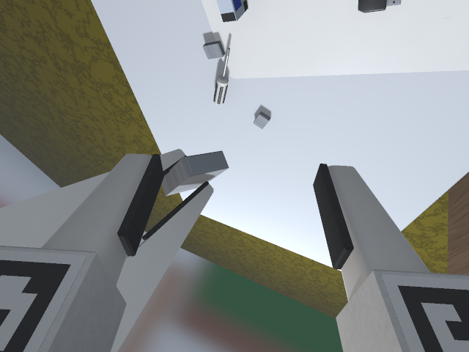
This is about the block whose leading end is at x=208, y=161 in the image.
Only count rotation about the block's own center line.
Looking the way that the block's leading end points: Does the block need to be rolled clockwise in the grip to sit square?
Yes
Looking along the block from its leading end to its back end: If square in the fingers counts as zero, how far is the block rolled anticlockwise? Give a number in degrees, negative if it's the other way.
-22.8
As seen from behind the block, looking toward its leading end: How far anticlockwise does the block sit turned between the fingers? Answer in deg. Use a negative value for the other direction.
22.8
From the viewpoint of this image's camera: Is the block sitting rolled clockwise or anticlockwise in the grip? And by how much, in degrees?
22.8 degrees clockwise
